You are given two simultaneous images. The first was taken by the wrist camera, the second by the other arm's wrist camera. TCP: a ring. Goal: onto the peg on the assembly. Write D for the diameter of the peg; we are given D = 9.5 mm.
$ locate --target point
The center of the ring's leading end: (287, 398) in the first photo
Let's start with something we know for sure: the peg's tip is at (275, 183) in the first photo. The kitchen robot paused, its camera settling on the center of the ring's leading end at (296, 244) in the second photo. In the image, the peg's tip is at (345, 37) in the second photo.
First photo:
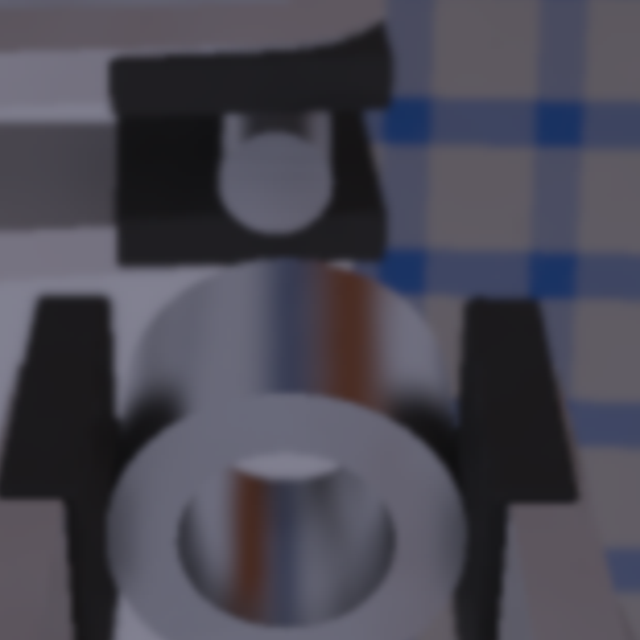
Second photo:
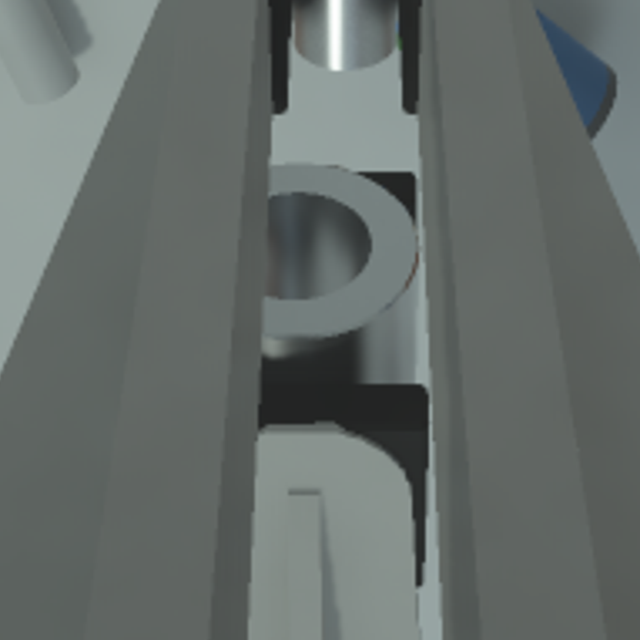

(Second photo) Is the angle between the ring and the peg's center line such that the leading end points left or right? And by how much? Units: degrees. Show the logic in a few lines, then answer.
Leading end at (296, 244)
10 mm back along its center line: (298, 316)
If it were straight, that would be at (297, 316)
The difference has a component of 0.2 px right
At about 9.75 px/mm, that's 0.2 / 9.75 = 0.0 mm
Its rear end leans asin(0.0 / 10) = 0° that way
=> 0°

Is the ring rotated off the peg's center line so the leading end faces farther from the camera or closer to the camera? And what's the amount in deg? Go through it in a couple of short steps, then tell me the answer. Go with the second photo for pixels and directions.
Leading end at (296, 244)
10 mm back along its center line: (298, 316)
If it were straight, that would be at (297, 316)
The difference has a component of 0.2 px farther from the camera
At about 7.3 px/mm, that's 0.2 / 7.3 = 0.0 mm
Its rear end leans asin(0.0 / 10) = 0° that way
=> 0°

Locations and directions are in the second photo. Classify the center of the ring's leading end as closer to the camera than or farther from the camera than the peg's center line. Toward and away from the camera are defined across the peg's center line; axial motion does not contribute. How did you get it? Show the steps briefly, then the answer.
The second photo: leading end at (296, 244), peg at (345, 37)
The first photo: leading end at (287, 398), peg at (275, 183)
Let g be the gap along the axis, d the offset away from the second photo's camera, and s the offset to the right in the second photo
s ≈ -4.8 mm
In the second photo it looks 20.3 mm out along the axis: 0.8 g - 0.6 d - 0.01 s = 20.3
In the first photo it looks 1.3 mm across the axis (right is positive): 1.0 d = 1.3
Solving: g = 26.3 mm, d = 1.3 mm
=> farther

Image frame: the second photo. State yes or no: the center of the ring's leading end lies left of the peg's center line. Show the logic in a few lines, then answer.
Leading end at (296, 244), peg at (345, 37)
Gap along the axis ≈ 26.2 mm
Pushed straight on, it lands at (291, 30)
Its miss has a component of 53.2 px left
Scale that way ≈ 11.05 px/mm
Offset = 53.2 / 11.05 = 4.8 mm
=> yes
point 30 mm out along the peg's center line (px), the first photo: (271, 371)
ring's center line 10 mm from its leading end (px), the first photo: (286, 474)
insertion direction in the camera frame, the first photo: [0.01, -0.56, 0.83]
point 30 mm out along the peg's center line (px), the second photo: (345, 280)
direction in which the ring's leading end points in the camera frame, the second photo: [0.00, -0.85, -0.53]
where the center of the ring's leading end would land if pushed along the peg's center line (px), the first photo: (289, 233)
